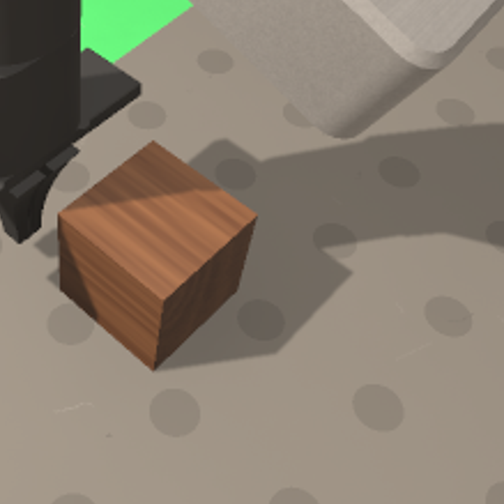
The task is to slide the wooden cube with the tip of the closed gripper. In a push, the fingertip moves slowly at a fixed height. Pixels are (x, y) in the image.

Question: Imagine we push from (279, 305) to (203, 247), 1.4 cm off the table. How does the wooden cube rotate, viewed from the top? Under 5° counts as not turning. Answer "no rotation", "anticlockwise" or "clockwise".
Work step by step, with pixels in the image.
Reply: In the image, it goes mostly left.
The center of mass is at (153, 254). Projected to the push's height, it's at (151, 266).
The push's line passes above the center of mass.
Pushing left, above the center of mass, turns it counterclockwise.
Answer: anticlockwise
